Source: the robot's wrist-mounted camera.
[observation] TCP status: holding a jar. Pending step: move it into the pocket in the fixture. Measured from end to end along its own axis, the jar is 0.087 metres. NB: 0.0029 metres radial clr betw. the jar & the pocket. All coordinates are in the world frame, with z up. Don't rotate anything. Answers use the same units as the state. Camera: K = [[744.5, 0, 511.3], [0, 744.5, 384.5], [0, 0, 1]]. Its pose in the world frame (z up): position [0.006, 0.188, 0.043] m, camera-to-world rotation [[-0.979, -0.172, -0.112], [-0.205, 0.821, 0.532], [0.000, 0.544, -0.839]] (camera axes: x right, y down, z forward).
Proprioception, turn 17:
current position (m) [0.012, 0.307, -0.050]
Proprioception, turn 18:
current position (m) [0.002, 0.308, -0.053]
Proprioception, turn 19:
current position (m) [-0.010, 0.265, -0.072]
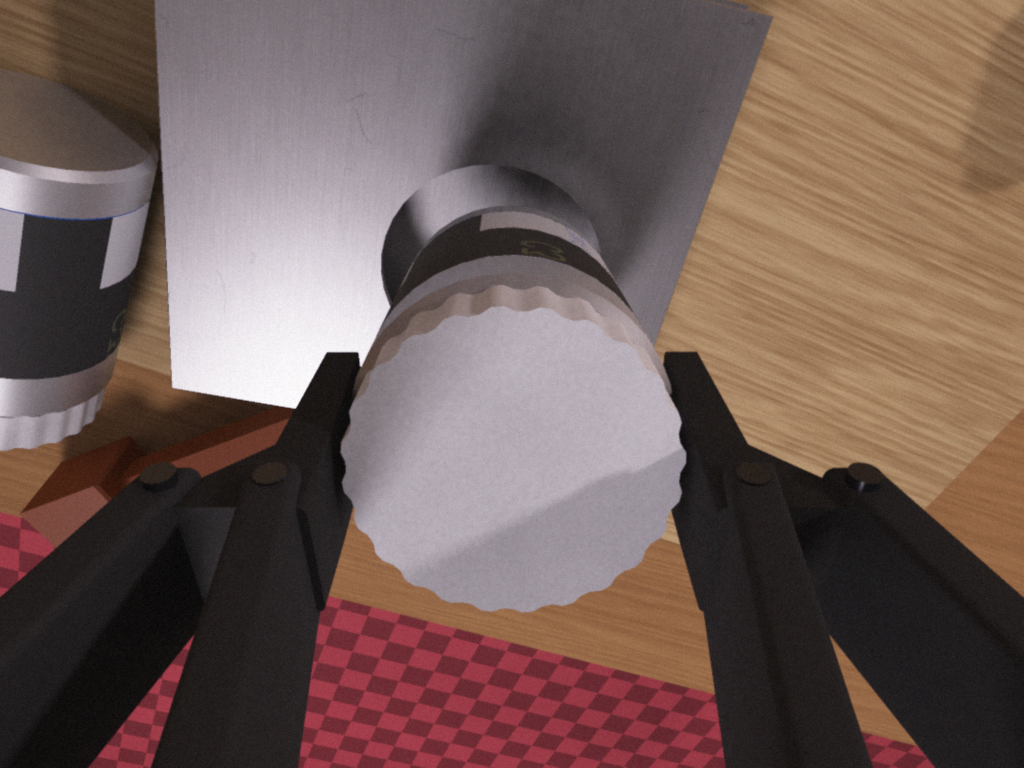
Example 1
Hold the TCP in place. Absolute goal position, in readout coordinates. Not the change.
[-0.010, 0.265, -0.072]
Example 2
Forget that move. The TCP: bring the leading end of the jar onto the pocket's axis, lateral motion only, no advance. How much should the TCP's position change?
[0.005, -0.002, 0.000]
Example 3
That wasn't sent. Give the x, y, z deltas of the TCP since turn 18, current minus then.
[-0.012, -0.043, -0.019]
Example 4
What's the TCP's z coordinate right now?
-0.072
